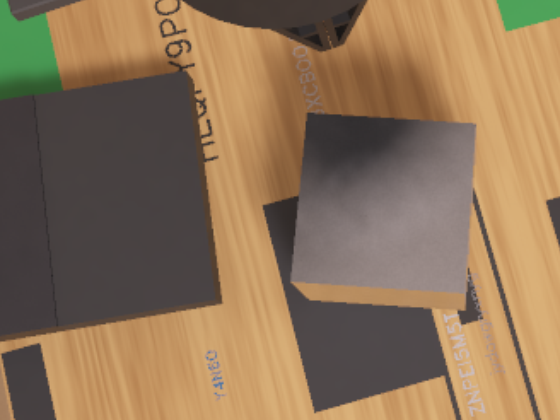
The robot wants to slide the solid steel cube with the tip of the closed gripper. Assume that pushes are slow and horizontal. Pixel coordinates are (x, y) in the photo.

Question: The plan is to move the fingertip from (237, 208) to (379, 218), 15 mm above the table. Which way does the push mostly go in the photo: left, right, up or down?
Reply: right

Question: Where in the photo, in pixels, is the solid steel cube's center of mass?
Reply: (389, 215)

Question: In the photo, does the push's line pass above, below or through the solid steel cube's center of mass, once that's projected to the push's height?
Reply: Through it

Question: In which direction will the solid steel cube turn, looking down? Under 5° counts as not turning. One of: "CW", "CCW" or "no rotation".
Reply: no rotation
